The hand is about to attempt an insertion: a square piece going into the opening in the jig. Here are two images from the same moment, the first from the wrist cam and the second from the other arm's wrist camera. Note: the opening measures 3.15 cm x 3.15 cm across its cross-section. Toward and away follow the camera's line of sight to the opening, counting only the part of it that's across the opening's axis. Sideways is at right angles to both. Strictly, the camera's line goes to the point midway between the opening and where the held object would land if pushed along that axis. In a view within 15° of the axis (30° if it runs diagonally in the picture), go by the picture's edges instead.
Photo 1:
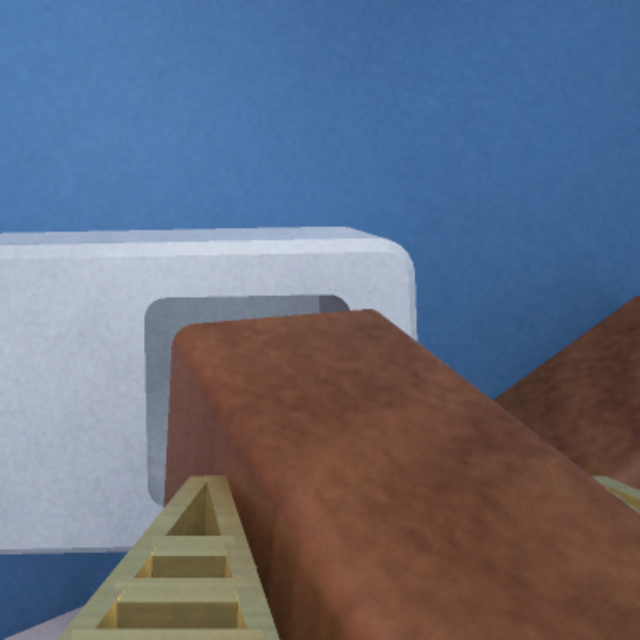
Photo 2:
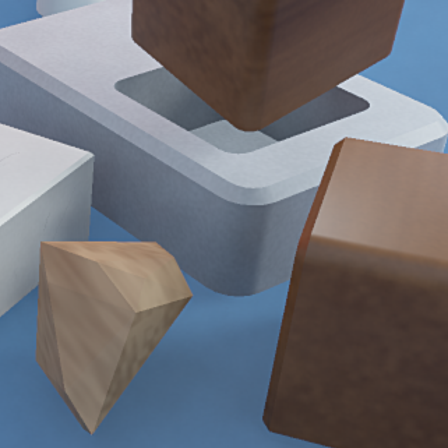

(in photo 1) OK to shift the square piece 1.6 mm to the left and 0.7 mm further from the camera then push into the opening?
Not yet. Tilt the square piece's tail end 3.3 degrees to the left and 18.1 degrees nearer to the camera, pivoting on its tip. Then make that move, and slide it straight in.
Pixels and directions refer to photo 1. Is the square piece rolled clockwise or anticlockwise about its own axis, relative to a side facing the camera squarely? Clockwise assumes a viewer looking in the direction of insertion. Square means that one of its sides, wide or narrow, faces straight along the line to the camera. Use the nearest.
Clockwise
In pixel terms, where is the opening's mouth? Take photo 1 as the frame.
x=249, y=400
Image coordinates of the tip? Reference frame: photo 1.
x=270, y=413
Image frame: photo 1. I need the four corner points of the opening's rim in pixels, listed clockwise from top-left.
x=143, y=298, x=350, y=294, x=356, y=504, x=148, y=508
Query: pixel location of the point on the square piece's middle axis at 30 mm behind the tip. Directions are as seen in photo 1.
x=413, y=611
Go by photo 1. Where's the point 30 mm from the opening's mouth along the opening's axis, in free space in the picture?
x=312, y=509
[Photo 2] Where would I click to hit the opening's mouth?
x=239, y=94
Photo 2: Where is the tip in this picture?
x=257, y=47
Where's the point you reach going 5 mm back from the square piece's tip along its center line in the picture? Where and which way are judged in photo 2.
x=260, y=22
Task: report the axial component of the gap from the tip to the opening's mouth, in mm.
8.4 mm
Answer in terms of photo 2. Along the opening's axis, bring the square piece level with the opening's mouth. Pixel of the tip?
x=249, y=94
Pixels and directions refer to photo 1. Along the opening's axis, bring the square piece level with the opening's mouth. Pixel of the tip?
x=256, y=391
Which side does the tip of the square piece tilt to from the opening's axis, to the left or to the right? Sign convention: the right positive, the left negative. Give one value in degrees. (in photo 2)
0.8
